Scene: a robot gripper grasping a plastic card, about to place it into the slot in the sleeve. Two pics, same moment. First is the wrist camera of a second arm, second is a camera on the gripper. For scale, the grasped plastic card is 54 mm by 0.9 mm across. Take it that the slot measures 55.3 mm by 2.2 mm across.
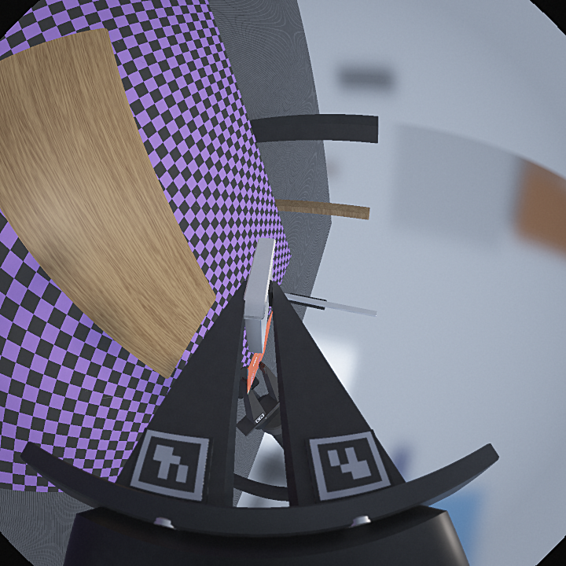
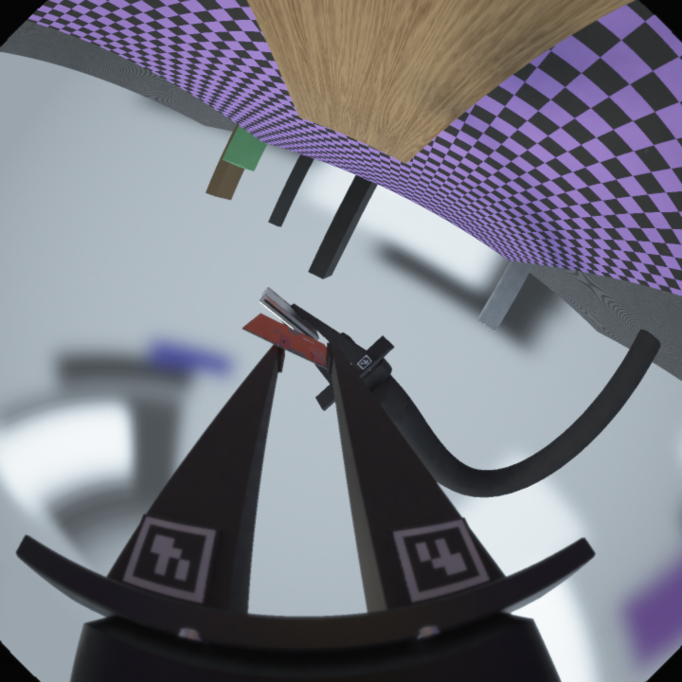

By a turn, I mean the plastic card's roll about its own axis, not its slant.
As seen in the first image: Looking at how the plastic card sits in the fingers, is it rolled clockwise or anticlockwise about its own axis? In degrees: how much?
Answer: 24° anticlockwise
